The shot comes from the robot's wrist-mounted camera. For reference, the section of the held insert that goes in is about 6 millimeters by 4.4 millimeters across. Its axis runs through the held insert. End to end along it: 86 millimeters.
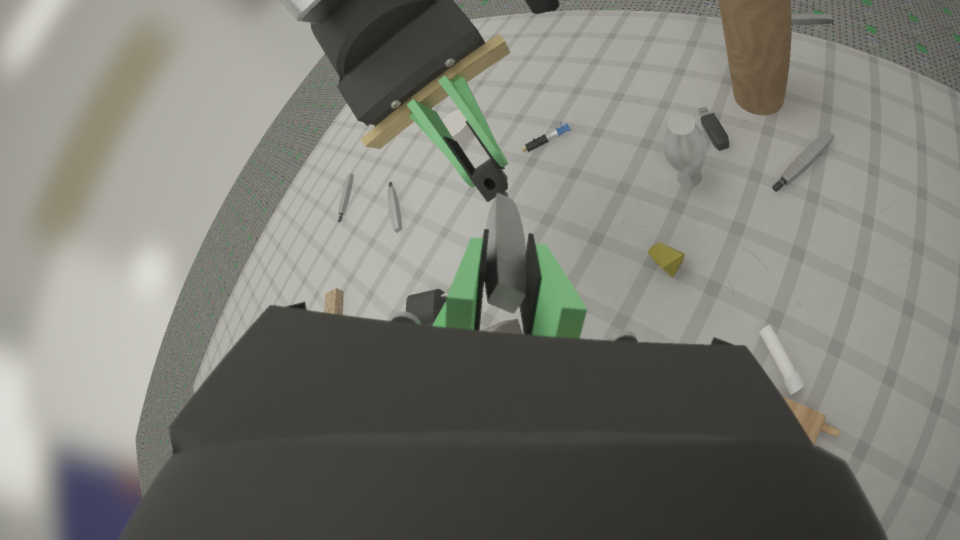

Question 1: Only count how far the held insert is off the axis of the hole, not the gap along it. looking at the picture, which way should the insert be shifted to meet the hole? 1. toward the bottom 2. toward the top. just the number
2
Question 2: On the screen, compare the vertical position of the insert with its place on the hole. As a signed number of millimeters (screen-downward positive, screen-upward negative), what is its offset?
+4.2 mm
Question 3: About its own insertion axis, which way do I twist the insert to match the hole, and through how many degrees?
Clockwise, through 29 degrees.
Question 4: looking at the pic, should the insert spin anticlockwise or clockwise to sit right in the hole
clockwise
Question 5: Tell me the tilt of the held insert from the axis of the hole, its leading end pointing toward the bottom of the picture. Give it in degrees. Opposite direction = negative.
-2
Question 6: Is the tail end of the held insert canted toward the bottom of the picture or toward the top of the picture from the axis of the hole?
down
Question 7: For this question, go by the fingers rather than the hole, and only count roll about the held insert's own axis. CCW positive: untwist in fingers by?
+21°
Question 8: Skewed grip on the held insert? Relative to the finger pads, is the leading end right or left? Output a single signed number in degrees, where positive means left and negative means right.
1
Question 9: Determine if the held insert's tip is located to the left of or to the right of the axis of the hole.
right
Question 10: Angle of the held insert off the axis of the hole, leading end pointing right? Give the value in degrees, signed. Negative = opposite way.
-1
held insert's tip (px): [502, 194]
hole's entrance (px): [489, 184]
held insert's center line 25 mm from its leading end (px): [503, 213]
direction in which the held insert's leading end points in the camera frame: [0.04, -0.48, 0.88]
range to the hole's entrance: 17.4 cm
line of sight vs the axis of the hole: 14 deg
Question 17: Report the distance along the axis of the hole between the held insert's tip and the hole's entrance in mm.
Hard to tell from nearly end-on: roughly 0 to 6 mm. A look from the side would settle it.
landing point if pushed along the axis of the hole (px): [502, 193]
